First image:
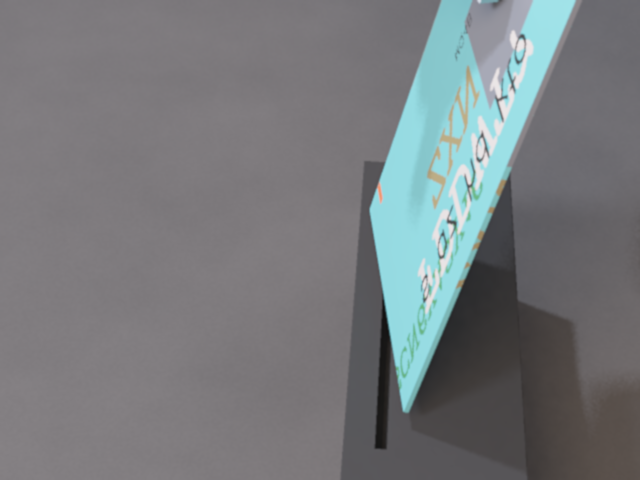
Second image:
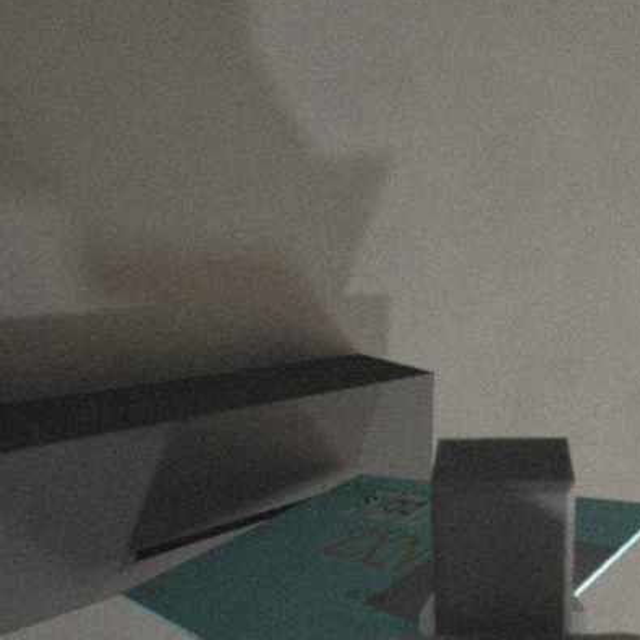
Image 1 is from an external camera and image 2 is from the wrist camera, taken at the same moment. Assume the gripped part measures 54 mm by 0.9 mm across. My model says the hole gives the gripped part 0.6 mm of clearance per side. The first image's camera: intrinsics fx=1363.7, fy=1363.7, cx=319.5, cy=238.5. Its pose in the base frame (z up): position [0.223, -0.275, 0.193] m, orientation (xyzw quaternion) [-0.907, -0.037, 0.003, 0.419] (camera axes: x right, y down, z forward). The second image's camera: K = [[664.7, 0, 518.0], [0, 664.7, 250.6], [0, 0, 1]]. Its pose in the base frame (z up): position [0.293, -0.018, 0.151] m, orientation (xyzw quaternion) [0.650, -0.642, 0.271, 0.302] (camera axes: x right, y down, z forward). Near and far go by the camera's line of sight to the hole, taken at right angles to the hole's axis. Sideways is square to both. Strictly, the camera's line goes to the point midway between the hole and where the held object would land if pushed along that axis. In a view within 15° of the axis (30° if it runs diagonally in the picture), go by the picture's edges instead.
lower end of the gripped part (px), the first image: [387, 304]
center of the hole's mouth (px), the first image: [386, 337]
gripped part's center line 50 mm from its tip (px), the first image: [466, 92]
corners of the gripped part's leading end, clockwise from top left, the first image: [370, 214], [374, 215], [407, 407], [402, 406]
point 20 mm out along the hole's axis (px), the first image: [392, 257]
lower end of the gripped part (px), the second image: [257, 527]
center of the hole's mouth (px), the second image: [270, 514]
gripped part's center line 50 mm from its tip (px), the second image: [398, 561]
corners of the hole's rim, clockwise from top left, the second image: [136, 551], [372, 477], [371, 486], [136, 562]
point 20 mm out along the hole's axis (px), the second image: [318, 544]
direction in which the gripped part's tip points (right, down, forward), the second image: [-0.73, 0.16, 0.66]
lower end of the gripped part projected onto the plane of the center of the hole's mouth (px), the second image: [248, 521]
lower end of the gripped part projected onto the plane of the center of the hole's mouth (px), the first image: [386, 318]
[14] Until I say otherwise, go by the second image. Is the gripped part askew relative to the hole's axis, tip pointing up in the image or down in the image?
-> down
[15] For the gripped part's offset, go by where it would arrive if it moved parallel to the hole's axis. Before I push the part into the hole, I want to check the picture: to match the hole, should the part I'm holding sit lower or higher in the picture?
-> higher
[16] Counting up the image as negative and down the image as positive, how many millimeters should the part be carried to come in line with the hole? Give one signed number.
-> -4 mm
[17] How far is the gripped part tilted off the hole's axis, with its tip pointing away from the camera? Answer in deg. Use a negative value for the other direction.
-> +8
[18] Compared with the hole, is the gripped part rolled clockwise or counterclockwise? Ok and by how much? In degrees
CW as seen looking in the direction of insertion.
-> counterclockwise, 9°
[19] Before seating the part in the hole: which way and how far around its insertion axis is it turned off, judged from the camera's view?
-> counterclockwise 9°
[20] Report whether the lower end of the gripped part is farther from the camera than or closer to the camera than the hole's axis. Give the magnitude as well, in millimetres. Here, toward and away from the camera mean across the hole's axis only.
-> closer, 4 mm
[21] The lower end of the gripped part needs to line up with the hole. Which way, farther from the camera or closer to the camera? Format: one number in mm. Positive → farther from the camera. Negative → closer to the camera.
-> +4
